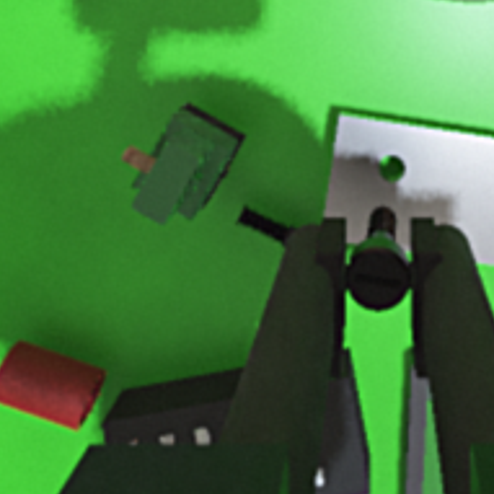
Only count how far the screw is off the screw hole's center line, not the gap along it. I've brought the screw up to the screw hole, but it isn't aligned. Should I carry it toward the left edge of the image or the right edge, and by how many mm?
The right edge, 3.7 mm

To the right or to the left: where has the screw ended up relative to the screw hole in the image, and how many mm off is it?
To the left, 3.7 mm

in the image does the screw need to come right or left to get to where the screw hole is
right

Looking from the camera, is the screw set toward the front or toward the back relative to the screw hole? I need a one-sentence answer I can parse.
It is set toward the back.

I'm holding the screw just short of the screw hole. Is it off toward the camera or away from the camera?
It's off away from the camera.

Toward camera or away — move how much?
5.4 mm toward the camera.

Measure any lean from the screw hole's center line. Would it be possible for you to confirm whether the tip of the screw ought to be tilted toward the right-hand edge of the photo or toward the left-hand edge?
It ought to be tilted toward the left-hand edge.

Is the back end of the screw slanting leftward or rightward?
It slants leftward.
